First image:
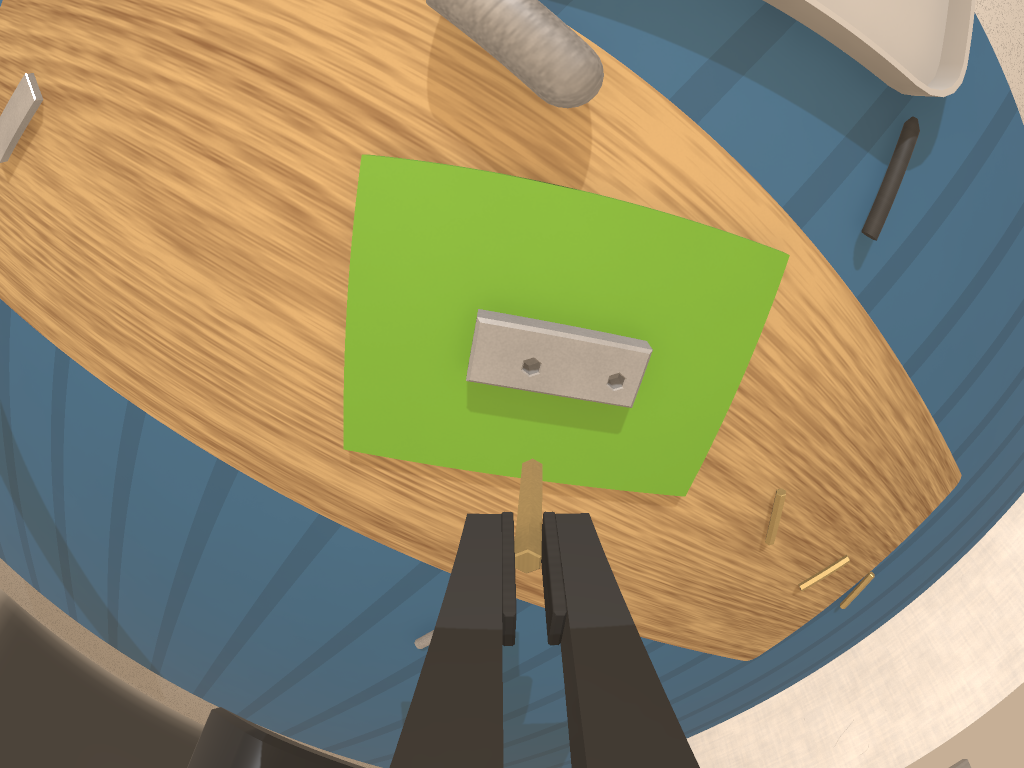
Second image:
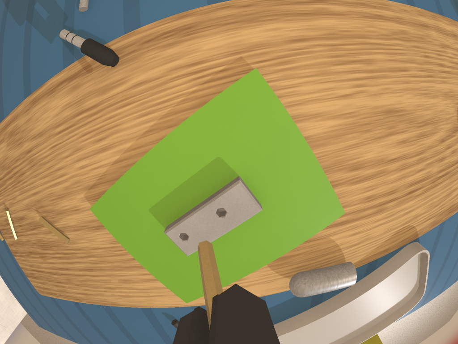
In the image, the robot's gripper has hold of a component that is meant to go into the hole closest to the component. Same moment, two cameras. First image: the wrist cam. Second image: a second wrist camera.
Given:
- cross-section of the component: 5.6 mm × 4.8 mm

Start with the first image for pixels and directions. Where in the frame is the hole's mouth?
(531,367)

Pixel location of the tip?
(532,468)

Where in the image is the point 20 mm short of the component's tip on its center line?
(529,514)

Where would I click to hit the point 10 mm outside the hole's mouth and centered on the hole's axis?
(533,383)

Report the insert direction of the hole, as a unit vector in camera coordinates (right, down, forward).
[-0.02, -0.48, 0.88]

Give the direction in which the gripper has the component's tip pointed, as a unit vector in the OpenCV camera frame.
[0.06, -0.30, 0.95]

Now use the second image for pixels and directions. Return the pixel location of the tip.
(204,245)

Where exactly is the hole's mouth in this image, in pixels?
(221,212)

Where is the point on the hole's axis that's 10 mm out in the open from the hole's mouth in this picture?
(220,222)

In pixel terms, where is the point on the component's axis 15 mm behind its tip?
(210,276)

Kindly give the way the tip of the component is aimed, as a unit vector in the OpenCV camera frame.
[-0.20, -0.34, 0.92]

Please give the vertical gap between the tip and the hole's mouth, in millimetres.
38.7

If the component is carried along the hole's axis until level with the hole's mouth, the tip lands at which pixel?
(212,202)

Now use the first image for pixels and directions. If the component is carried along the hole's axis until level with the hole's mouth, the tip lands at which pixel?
(525,388)

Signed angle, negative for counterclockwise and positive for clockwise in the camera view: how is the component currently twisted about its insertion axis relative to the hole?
-10°

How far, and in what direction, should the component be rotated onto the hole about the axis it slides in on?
10 degrees clockwise

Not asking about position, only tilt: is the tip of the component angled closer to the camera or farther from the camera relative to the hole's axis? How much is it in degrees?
12° farther

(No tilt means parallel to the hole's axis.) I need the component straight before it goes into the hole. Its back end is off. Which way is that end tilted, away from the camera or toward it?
Toward the camera.

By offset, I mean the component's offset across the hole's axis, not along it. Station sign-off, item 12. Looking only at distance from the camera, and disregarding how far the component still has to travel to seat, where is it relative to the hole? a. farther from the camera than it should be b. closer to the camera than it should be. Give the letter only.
a

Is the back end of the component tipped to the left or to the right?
left

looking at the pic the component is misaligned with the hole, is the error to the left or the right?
to the left

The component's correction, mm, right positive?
2.6 mm

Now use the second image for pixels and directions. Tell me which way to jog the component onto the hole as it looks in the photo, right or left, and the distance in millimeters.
Right, 5.1 millimeters

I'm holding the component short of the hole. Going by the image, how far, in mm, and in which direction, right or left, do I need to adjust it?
5.1 mm, right
